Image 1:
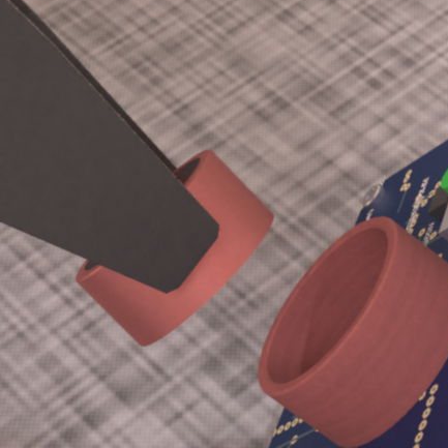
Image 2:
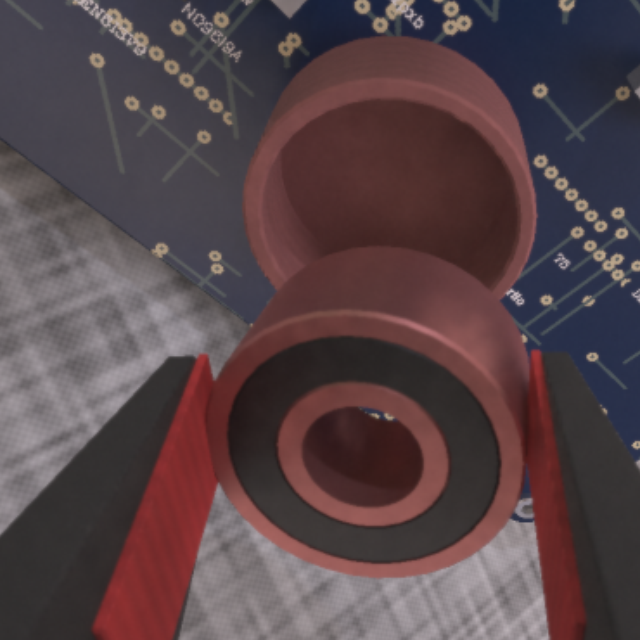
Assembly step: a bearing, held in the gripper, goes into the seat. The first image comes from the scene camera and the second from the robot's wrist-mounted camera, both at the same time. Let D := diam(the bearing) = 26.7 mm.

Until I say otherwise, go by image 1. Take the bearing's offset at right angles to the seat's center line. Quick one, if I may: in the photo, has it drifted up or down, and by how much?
Down, 7.3 mm
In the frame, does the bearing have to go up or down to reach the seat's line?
It has to go up in the frame.
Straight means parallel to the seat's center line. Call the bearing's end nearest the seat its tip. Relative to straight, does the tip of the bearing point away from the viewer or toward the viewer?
toward
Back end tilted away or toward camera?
away
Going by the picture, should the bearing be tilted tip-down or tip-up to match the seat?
tip-up
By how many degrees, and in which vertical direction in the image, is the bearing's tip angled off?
9.1° down
